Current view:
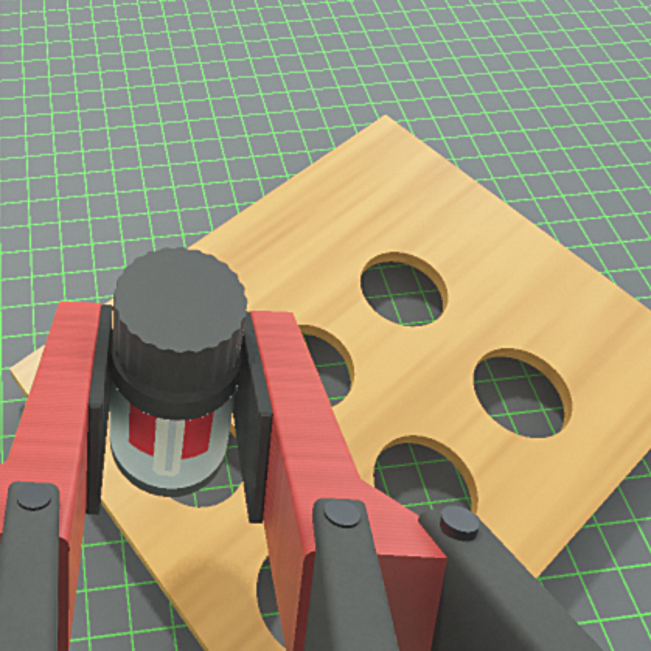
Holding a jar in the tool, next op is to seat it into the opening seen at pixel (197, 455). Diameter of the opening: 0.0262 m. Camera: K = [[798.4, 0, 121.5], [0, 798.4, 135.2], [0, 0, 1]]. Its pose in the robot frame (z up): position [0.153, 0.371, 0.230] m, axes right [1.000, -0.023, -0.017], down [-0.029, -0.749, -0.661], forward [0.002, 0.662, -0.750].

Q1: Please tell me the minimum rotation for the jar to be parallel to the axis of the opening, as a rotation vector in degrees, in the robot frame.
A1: [9, -2, 0]
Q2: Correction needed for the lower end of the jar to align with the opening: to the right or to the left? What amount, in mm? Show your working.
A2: Bottom at (167, 445), opening at (197, 455)
Gap along the axis ≈ 39.7 mm
Pushed straight in, it lands at (163, 502)
Its miss has a component of 28.7 px to the left
Scale that way ≈ 3.87 px/mm
Offset = 28.7 / 3.87 = 7.4 mm
Answer: right, 7.4 mm
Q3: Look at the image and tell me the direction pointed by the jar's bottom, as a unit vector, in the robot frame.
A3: [-0.03, -0.16, -0.99]
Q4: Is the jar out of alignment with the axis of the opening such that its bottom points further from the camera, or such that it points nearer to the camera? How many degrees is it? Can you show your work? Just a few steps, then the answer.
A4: If it were straight, the jar would be seen about 20° from end-on
It's seen about 30° from end-on
Its upper end leans 30 - 20 = 10° further from the camera, so its bottom points nearer to the camera
Answer: nearer, 10°
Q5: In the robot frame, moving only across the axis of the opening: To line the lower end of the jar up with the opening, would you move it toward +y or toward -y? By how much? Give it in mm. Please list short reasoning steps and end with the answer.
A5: Move to the right ≈ 7.4 mm, along [0.98, -0.18, 0.00]
Move further from the camera ≈ 13.2 mm, along [0.18, 0.98, 0.00]
y: 7.4 × -0.18 + 13.2 × 0.98 = 11.6 mm
Answer: +y, 11.6 mm
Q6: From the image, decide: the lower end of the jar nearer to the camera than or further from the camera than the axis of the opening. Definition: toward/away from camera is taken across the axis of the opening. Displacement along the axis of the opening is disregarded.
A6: nearer
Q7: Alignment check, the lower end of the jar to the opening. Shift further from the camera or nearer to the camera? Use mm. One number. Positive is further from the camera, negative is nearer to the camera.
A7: 13.2
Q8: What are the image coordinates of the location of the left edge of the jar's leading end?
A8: (119, 437)
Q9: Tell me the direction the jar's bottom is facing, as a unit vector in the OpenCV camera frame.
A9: [-0.01, 0.78, 0.63]
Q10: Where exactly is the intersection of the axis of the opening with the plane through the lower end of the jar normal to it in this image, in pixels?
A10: (206, 392)
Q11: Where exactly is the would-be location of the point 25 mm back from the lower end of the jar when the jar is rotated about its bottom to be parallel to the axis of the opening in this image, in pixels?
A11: (170, 397)
